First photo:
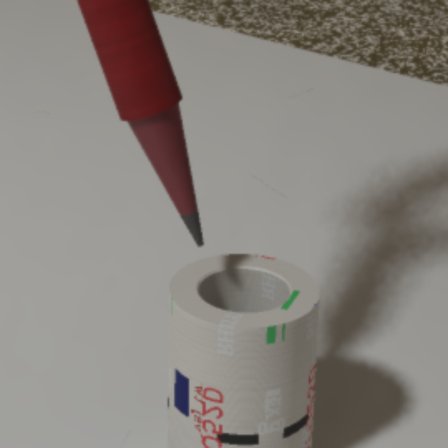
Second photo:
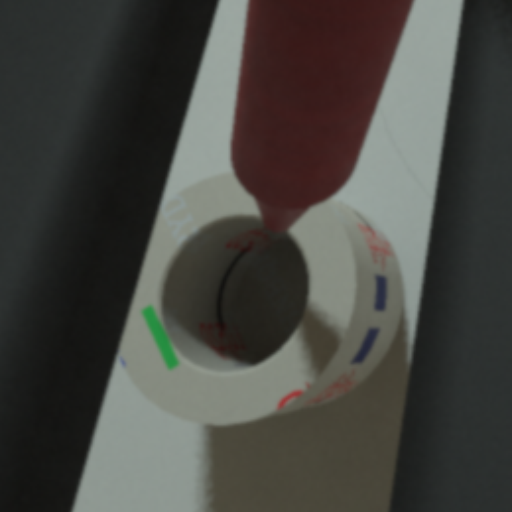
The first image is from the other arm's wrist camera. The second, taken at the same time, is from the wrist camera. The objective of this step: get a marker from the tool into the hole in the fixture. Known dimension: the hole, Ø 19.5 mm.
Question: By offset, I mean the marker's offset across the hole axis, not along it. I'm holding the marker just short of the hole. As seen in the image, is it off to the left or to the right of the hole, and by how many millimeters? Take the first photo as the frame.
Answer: To the left, 9.5 mm
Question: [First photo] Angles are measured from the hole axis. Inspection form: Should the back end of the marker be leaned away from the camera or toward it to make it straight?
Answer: The back end should be leaned 5.9° toward the camera.
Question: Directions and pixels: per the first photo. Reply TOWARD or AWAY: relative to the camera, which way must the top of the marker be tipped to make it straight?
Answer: TOWARD
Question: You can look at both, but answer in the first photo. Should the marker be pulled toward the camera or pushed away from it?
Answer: pulled
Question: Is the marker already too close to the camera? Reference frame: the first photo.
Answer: No
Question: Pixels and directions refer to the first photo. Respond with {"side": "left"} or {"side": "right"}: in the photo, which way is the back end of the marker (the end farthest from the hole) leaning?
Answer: {"side": "left"}
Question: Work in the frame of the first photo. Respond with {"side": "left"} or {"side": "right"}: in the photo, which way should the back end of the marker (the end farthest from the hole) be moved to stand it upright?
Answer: {"side": "right"}
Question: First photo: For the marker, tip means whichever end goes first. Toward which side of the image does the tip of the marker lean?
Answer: Right
